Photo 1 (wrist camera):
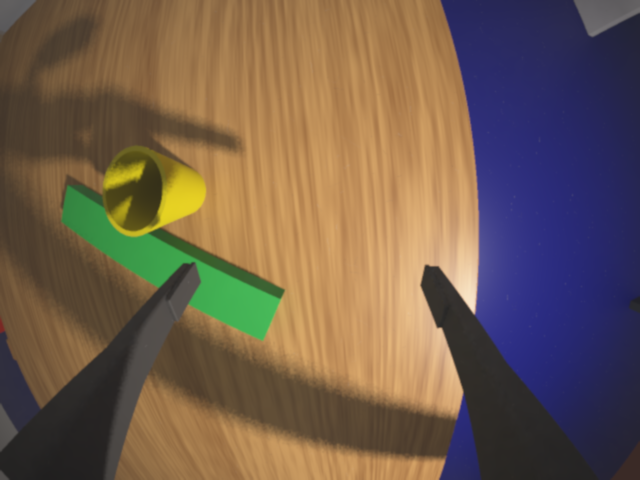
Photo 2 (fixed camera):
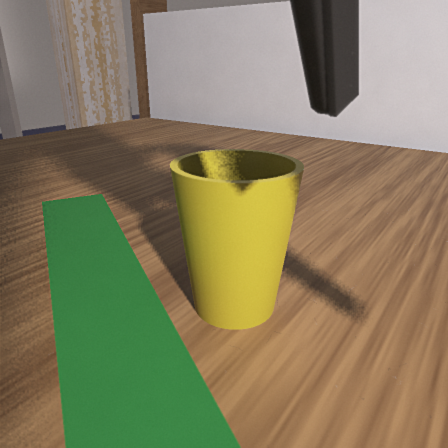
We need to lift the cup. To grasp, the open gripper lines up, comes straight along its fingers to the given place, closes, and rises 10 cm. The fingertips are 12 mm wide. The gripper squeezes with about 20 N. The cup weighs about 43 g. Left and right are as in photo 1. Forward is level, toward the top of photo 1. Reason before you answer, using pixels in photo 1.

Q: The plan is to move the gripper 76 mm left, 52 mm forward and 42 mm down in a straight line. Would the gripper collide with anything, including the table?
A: Path of the gripper's tip: (307, 275) to (193, 173)
Height above the table: 112 mm to 70 mm
Nothing is in the way.
Answer: No.
